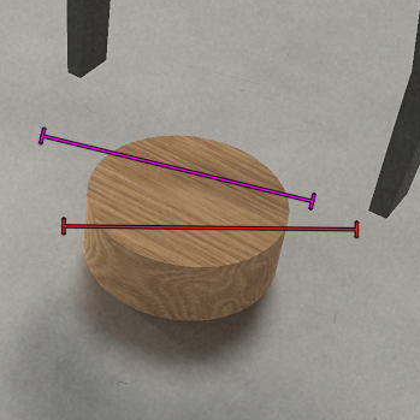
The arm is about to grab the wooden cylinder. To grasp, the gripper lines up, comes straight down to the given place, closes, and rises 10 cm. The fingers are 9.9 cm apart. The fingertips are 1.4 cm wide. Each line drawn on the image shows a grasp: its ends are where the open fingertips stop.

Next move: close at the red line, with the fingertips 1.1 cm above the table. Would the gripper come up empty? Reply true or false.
false
